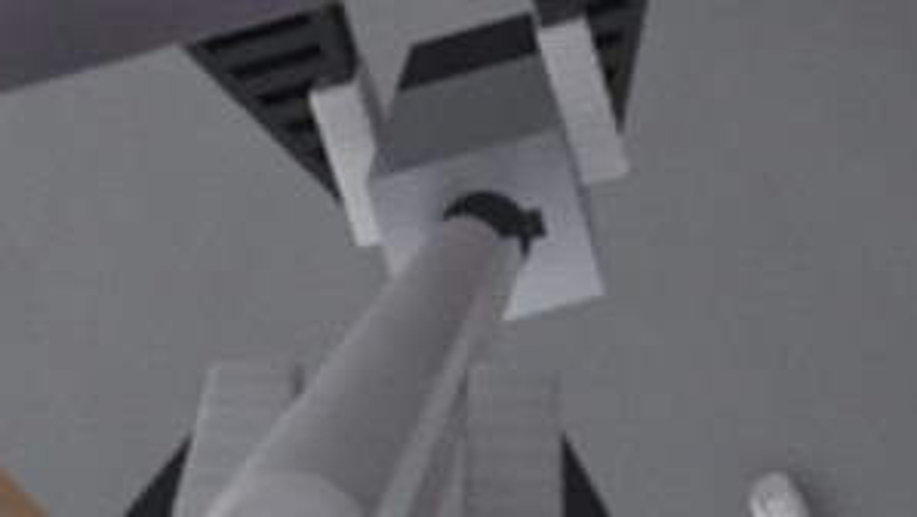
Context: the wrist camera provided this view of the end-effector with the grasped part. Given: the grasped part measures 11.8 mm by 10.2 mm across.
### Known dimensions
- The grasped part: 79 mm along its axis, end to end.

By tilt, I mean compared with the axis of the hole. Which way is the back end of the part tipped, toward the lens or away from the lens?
Toward the lens
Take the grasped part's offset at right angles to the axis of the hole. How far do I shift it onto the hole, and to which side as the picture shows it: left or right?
2.1 mm to the right
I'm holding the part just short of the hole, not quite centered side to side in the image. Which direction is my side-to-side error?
Leftward.
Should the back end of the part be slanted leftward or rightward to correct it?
It should be slanted rightward.
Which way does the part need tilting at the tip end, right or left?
Left
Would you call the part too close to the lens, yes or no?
No
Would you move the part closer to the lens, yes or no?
Yes
